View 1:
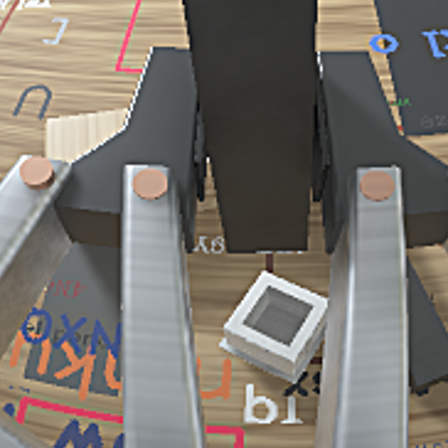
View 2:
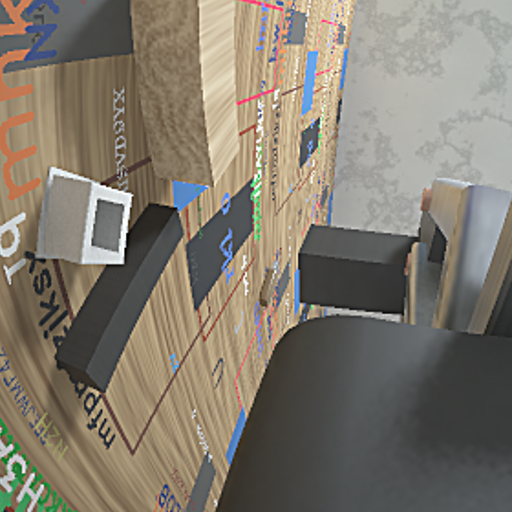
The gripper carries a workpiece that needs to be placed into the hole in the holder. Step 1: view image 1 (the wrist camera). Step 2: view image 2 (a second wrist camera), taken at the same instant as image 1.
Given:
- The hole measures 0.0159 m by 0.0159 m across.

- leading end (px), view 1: (266, 220)
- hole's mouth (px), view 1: (278, 315)
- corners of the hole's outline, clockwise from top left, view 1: (268, 284), (314, 305), (288, 346), (241, 323)
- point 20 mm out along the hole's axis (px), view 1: (278, 292)
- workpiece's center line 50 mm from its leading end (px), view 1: (255, 46)
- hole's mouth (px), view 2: (108, 226)
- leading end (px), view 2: (305, 262)
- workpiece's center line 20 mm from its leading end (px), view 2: (379, 271)
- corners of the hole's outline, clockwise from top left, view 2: (97, 198), (125, 204), (118, 252), (90, 251)
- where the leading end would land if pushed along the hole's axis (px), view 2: (103, 223)
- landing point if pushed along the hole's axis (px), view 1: (270, 321)
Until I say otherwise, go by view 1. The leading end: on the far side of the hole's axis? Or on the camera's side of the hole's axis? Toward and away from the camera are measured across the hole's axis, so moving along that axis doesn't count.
camera's side
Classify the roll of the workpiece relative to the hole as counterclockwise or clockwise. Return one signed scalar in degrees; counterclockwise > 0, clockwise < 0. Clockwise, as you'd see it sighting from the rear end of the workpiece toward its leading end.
30.9
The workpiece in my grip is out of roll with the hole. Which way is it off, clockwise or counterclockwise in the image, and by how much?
Counterclockwise, by 30.9°.
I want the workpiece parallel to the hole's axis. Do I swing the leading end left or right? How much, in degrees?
left, 0.8°
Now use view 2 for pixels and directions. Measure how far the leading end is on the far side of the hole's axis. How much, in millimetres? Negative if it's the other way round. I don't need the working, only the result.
-3
